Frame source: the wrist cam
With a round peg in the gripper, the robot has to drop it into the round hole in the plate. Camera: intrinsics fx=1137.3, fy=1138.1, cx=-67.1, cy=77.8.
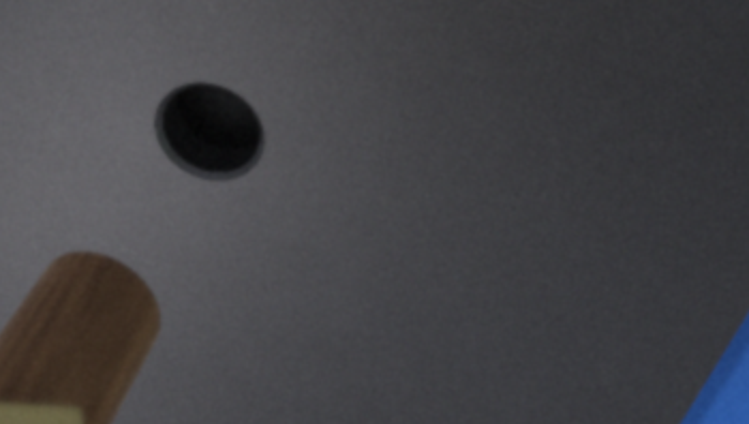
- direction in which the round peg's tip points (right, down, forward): [0.47, -0.43, 0.77]

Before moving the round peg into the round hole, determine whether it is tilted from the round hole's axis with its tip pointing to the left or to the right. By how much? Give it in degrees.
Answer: 0 degrees
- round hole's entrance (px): [208, 132]

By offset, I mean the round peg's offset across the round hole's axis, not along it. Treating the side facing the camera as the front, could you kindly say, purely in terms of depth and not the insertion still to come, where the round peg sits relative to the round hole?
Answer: In front of it

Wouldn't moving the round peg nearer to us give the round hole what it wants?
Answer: No
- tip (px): [99, 305]
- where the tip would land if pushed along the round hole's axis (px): [220, 109]
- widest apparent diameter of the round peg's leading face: 130 px
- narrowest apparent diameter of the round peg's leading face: 93 px
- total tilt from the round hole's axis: 1 degree
